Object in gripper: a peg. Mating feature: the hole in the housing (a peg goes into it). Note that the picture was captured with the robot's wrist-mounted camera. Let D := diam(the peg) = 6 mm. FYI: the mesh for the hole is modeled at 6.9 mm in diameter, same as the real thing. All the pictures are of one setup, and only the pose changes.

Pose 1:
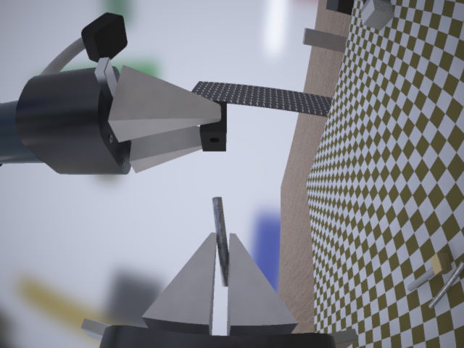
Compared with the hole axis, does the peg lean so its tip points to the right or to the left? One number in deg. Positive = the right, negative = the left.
-7
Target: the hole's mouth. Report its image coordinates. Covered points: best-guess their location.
(214, 140)
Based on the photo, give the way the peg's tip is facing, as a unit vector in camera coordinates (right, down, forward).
[-0.12, -0.93, 0.34]

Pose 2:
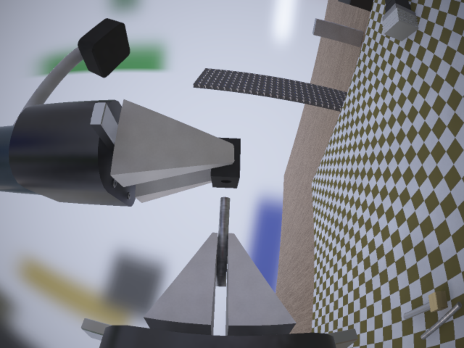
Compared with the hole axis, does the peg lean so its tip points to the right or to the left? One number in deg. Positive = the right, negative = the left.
1
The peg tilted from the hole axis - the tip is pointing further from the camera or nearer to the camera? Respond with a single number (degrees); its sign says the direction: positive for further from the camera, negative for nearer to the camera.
8
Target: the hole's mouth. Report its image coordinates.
(226, 181)
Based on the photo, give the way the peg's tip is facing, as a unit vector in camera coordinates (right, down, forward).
[0.04, -0.91, 0.41]

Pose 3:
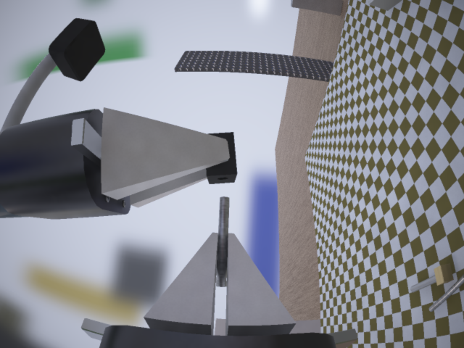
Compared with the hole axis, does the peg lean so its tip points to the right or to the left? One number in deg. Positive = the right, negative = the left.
7
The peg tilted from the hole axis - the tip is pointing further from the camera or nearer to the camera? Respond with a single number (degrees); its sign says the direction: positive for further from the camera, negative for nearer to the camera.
9
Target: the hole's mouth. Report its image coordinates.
(223, 178)
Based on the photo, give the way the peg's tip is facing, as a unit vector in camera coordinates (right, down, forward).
[0.03, -0.94, 0.35]

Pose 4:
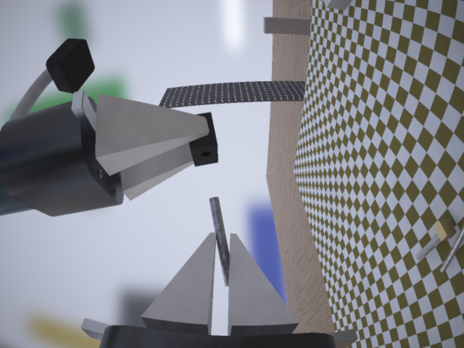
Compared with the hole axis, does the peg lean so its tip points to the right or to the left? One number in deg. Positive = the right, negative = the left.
1
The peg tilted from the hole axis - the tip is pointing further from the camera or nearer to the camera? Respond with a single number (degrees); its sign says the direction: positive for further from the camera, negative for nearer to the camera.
0
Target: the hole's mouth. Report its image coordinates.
(206, 154)
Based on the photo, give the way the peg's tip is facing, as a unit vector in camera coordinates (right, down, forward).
[-0.19, -0.92, 0.33]

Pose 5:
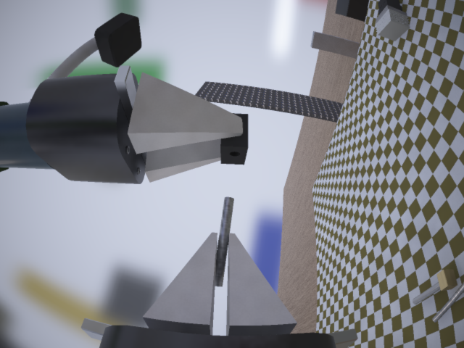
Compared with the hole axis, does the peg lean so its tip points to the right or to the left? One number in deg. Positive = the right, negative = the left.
5
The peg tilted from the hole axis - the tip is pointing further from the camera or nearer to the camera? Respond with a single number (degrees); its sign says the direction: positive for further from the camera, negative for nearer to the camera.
1
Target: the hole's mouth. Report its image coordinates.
(234, 154)
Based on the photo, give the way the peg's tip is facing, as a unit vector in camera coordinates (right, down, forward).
[0.13, -0.92, 0.36]

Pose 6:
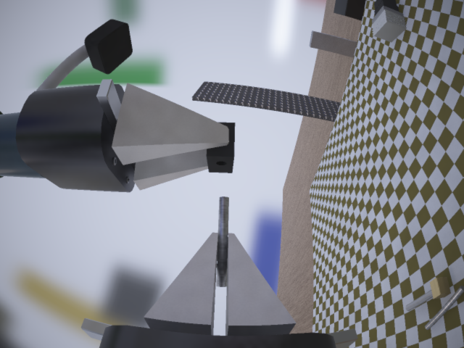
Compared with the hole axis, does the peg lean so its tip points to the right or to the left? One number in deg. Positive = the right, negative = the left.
0
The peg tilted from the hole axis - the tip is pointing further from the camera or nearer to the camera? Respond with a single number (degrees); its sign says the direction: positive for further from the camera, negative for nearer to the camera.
0
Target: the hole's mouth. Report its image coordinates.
(221, 163)
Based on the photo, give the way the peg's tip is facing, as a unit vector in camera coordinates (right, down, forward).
[0.02, -0.94, 0.34]

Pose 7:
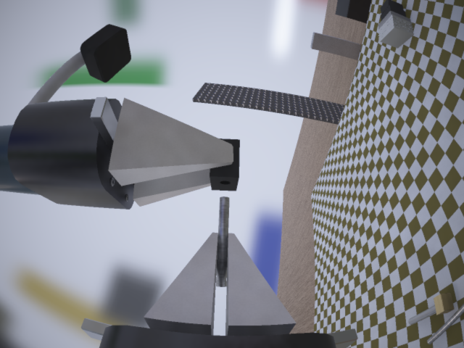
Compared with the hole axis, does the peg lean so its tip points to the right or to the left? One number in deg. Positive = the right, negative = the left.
0
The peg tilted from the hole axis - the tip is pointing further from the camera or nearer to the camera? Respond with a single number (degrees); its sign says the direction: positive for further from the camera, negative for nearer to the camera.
0
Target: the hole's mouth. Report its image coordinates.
(225, 182)
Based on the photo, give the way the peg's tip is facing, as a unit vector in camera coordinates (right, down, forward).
[0.03, -0.94, 0.35]
